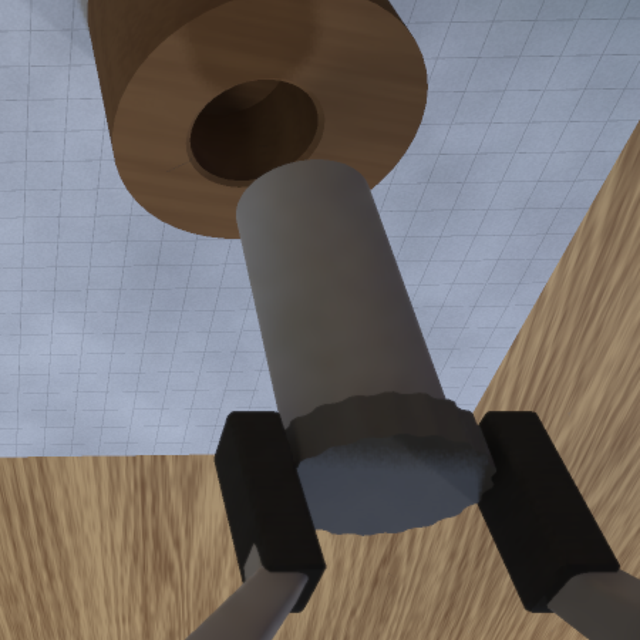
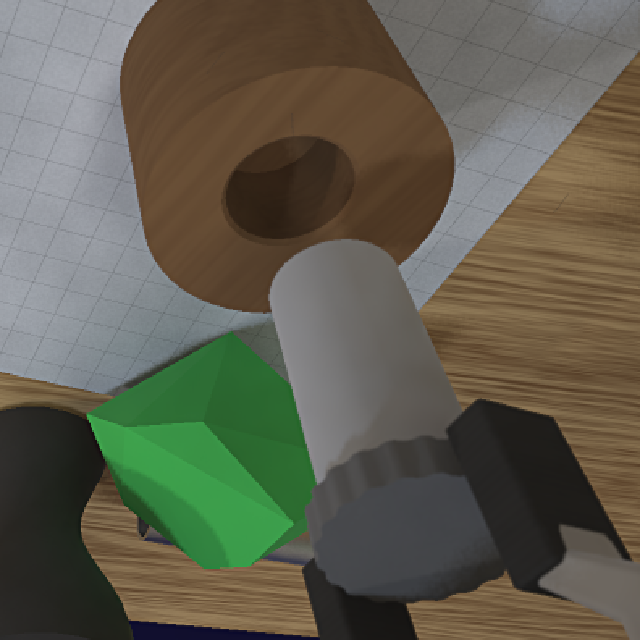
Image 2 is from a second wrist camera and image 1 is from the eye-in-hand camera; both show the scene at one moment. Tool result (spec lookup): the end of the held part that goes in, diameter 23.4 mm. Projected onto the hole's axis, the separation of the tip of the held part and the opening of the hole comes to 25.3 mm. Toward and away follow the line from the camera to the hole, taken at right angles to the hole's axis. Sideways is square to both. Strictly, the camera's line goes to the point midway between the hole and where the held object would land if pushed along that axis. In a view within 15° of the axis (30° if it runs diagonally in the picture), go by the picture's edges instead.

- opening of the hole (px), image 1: (254, 135)
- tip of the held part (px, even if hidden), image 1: (301, 203)
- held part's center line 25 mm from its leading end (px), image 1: (331, 310)
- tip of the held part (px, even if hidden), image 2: (332, 287)
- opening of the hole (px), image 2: (290, 193)
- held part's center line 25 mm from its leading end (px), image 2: (366, 381)
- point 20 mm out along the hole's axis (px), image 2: (314, 257)
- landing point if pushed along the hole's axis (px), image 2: (301, 204)
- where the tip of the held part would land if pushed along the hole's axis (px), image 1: (267, 121)
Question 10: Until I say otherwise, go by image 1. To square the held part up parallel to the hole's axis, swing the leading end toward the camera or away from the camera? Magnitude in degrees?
2.4 degrees away
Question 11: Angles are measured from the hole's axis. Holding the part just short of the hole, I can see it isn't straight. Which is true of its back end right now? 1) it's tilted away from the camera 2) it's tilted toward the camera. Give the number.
1
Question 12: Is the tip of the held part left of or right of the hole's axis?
right
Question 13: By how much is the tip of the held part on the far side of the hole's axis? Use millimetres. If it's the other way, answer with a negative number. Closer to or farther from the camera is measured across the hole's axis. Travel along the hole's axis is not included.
-2.2
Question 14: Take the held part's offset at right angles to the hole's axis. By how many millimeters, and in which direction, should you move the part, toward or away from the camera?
2.2 mm away from the camera
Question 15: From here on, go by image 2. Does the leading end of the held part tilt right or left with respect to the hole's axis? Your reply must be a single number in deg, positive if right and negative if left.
+1.0
